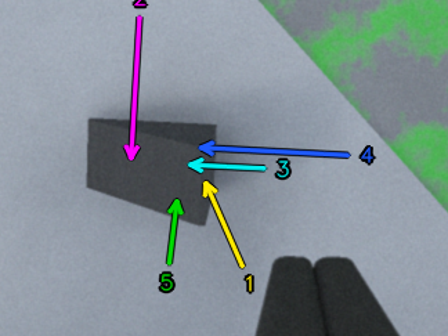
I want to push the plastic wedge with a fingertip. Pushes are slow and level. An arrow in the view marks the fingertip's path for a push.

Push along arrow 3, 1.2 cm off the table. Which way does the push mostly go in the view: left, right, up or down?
left

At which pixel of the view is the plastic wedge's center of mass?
[164, 164]

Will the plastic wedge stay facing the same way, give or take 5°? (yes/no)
yes
